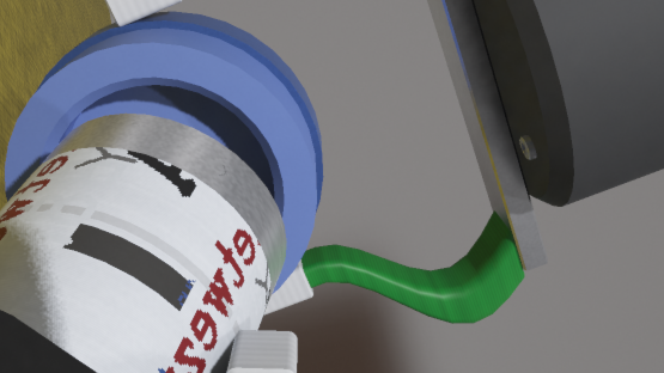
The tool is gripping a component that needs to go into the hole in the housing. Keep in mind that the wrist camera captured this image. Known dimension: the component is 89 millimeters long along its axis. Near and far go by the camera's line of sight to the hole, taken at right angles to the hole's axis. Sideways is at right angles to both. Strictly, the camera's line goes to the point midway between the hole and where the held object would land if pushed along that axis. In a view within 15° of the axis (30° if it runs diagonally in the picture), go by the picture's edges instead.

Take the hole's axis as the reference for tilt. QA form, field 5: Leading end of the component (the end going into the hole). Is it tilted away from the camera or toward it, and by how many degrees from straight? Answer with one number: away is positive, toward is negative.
-20.4°

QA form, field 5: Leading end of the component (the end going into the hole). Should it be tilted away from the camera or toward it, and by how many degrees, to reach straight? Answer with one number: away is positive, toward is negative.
20.4°

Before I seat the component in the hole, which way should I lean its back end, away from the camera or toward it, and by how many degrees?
Toward the camera, by 20.4 degrees.

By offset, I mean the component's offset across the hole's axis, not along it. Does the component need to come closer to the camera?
No.

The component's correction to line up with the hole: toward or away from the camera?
Away

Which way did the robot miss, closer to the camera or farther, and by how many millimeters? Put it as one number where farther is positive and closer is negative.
-6.2 mm

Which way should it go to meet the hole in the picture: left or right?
Left

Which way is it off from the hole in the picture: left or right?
Right

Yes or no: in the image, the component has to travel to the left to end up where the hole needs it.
Yes

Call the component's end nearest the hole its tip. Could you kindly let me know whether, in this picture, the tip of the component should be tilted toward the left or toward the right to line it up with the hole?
The tip should be tilted toward the left.

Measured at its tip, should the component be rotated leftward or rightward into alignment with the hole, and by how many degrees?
Leftward, 7.0°
